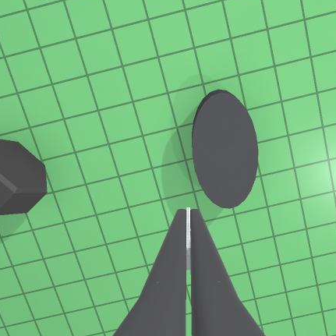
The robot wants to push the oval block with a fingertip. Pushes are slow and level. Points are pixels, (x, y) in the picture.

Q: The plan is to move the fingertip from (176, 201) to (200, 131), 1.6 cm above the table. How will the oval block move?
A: It slides, and turns clockwise by about 15° (seen from above).
